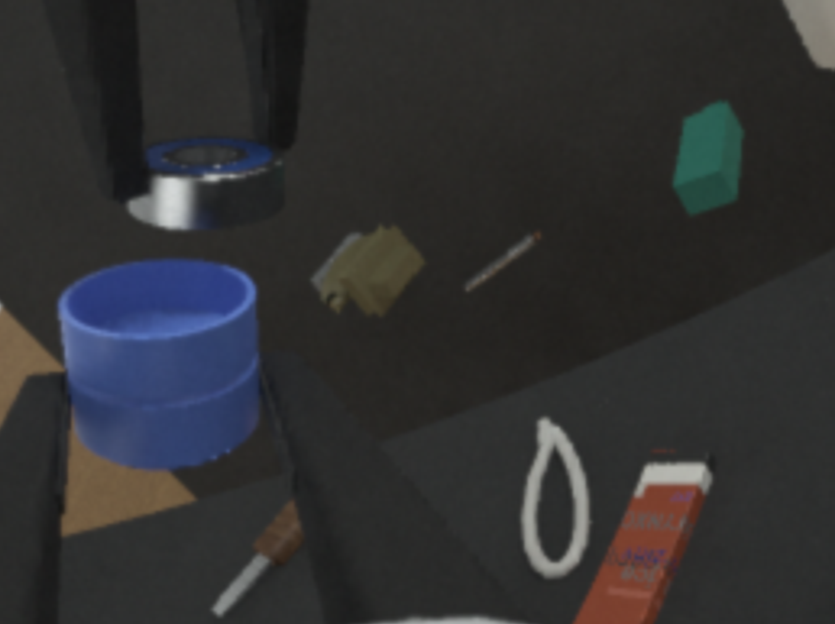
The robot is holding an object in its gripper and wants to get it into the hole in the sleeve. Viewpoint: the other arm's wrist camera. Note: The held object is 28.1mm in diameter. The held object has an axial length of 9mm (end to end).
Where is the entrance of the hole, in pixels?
x=156, y=295
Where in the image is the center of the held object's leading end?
x=206, y=202
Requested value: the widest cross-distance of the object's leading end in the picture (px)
156
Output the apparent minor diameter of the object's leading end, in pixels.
49
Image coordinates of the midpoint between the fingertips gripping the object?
x=206, y=173
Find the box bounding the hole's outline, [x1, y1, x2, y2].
[66, 261, 247, 334]
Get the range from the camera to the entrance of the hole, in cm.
14.0 cm
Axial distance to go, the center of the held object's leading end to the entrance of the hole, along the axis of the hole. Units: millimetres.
7.5 mm
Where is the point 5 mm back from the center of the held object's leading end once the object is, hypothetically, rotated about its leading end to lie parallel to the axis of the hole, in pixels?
x=205, y=176
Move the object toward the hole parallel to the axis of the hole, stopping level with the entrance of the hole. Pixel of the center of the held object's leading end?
x=209, y=242
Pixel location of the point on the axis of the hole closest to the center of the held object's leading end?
x=153, y=250
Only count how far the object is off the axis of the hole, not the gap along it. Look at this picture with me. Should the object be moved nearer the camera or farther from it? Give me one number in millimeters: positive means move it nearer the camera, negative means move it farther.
+22.5 mm
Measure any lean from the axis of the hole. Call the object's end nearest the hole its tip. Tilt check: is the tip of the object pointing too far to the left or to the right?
left
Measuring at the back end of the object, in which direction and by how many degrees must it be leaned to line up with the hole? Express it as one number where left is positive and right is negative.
+2°
